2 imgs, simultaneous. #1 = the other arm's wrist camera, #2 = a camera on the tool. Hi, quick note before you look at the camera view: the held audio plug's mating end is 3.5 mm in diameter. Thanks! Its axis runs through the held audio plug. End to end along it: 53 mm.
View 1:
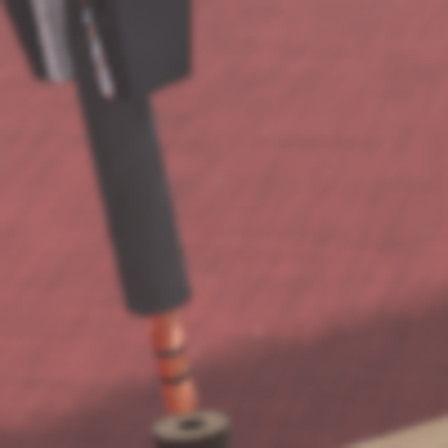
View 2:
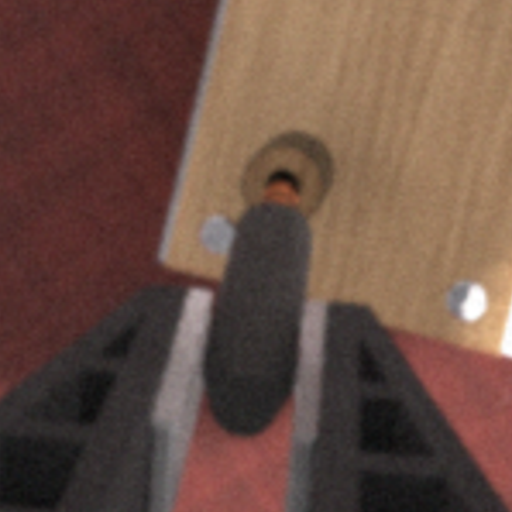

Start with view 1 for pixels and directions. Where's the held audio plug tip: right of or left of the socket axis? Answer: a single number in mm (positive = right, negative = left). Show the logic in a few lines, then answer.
Tip at [182, 410], socket at [190, 425]
Gap along the axis ≈ 2.1 mm
Pushed straight in, it lands at [184, 427]
Its miss has a component of 6.1 px left
Scale that way ≈ 8.68 px/mm
Offset = 6.1 / 8.68 = 0.7 mm
So: -0.7
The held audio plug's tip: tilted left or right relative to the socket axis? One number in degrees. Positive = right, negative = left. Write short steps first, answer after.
Tip at [182, 410]
30 mm back along its center line: [130, 170]
If it were straight, that would be at [151, 156]
The difference has a component of 22.8 px left
At about 9.12 px/mm, that's 22.8 / 9.12 = 2.5 mm
Its back end leans asin(2.5 / 30) = 5° that way, so its tip points right
So: 5
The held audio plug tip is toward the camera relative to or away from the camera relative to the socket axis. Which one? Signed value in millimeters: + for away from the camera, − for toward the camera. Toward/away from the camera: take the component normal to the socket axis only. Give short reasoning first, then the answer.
Tip at [182, 410], socket at [190, 425]
Gap along the axis ≈ 2.1 mm
Pushed straight in, it lands at [184, 427]
Its miss has a component of 1.6 px toward the camera
Scale that way ≈ 2.84 px/mm
Offset = 1.6 / 2.84 = 0.6 mm
So: -0.6
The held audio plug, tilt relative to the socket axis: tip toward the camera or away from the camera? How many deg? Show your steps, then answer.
If it were straight, the held audio plug would be seen about 71° from end-on
It's seen about 63° from end-on
Its back end leans 71 - 63 = 8° toward the camera, so its tip points away from the camera
So: 8 degrees away
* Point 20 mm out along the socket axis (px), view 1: [170, 258]
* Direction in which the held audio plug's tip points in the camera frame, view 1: [0.16, 0.89, 0.42]
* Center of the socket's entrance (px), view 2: [282, 186]
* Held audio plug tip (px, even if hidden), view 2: [280, 197]
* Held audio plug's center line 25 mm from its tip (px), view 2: [266, 278]
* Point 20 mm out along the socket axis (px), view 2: [260, 214]
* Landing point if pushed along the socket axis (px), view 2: [282, 194]
